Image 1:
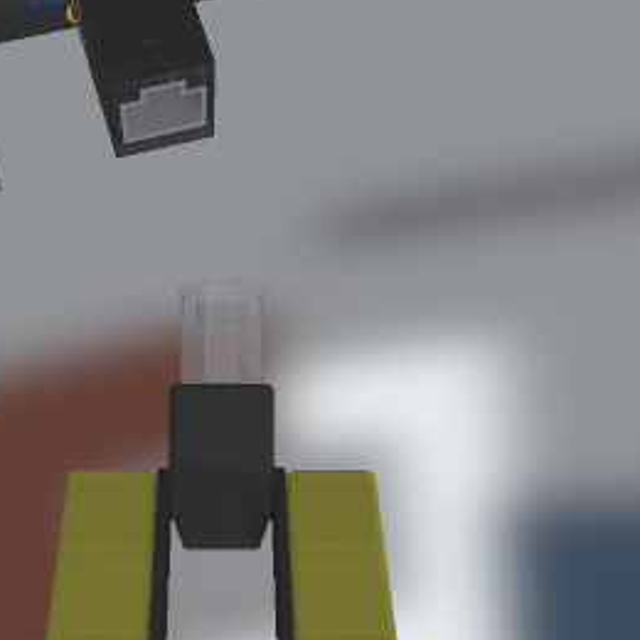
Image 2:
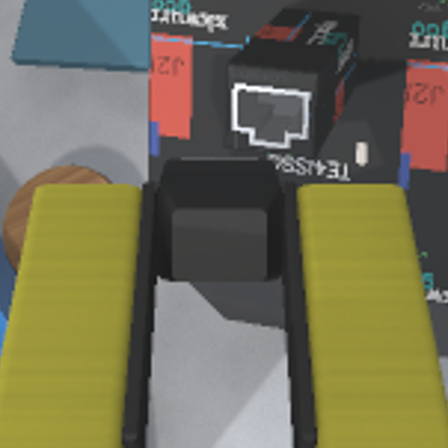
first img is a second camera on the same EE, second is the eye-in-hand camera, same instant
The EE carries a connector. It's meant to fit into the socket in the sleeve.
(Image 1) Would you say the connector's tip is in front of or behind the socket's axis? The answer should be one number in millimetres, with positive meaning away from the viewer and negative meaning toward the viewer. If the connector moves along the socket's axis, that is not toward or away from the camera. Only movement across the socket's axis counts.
0.0
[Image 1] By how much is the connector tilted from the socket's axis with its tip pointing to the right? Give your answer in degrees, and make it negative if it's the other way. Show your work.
Tip at (221, 292)
30 mm back along its center line: (221, 493)
If it were straight, that would be at (281, 478)
The difference has a component of 63.2 px to the left
At about 7.03 px/mm, that's 63.2 / 7.03 = 9.0 mm
Its back end leans asin(9.0 / 30) = 17° that way, so its tip points to the right
Answer: +17
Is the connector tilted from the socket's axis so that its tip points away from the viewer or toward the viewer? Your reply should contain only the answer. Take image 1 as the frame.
Toward
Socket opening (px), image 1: (164, 115)
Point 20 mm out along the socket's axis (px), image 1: (198, 221)
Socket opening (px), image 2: (270, 111)
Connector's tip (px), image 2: (219, 178)
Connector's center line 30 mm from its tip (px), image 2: (219, 228)
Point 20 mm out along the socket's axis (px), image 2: (241, 149)
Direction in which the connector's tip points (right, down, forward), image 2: [0.00, -0.07, 1.00]
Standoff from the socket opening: 32.5 mm
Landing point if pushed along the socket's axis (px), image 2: (270, 111)
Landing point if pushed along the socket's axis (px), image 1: (164, 115)
